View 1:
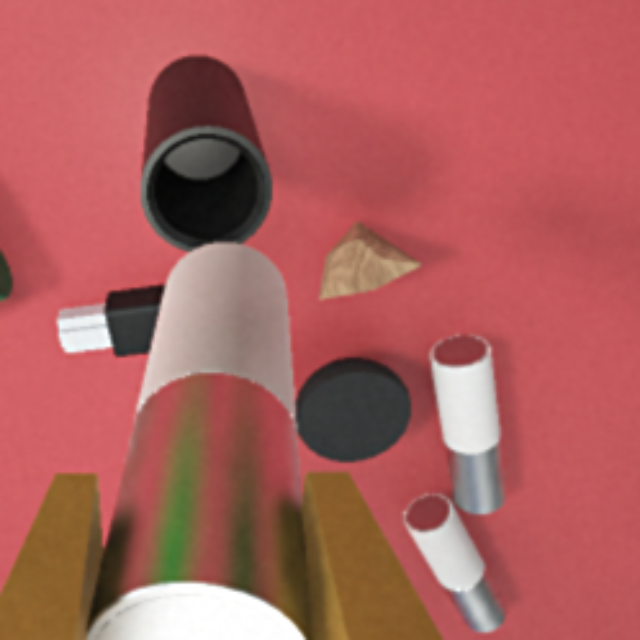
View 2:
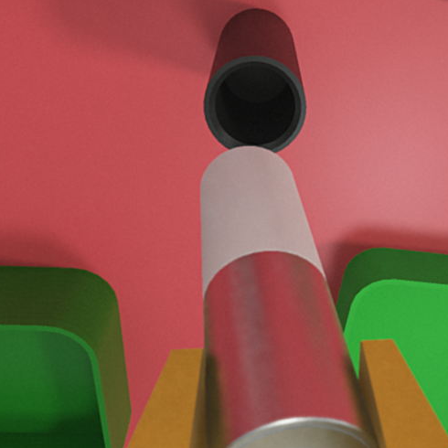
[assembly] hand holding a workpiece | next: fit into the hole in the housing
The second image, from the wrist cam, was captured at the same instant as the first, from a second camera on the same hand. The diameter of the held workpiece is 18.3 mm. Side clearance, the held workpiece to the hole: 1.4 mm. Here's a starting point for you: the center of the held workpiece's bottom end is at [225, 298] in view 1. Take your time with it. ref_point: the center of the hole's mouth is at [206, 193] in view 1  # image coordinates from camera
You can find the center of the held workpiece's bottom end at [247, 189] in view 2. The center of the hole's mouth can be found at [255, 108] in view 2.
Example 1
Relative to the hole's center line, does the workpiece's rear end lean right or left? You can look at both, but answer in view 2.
right
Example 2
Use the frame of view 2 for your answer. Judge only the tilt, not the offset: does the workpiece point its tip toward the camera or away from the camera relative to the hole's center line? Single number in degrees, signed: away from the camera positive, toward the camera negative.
-1
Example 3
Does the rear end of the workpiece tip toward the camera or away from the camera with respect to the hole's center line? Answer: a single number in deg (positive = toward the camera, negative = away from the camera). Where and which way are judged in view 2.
-1
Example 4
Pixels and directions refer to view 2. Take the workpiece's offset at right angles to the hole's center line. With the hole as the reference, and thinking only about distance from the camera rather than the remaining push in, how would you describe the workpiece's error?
Further from the camera than the target
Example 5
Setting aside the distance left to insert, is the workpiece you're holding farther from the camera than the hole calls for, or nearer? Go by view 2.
Farther
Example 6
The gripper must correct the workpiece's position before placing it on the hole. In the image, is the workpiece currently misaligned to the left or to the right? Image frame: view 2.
To the left
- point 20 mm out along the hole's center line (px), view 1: [210, 234]
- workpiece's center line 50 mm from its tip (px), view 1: [206, 533]
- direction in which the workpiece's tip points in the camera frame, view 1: [0.06, -0.52, 0.85]
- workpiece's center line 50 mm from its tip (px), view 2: [279, 375]
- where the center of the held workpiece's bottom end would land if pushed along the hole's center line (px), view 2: [251, 112]
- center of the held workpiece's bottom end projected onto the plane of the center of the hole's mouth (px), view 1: [212, 189]
